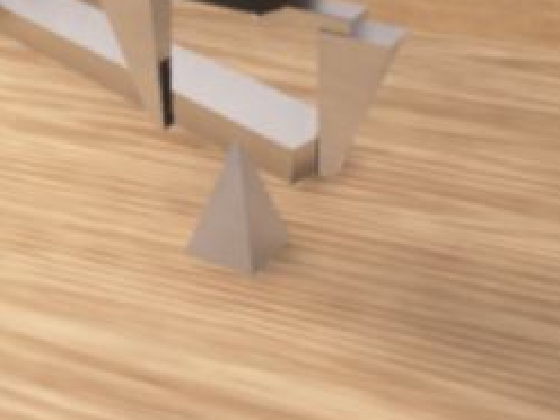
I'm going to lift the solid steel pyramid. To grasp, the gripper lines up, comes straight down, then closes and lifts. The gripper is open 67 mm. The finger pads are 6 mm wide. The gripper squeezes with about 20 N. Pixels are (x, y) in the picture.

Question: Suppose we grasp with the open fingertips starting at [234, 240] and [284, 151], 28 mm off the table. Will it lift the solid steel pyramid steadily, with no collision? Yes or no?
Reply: No
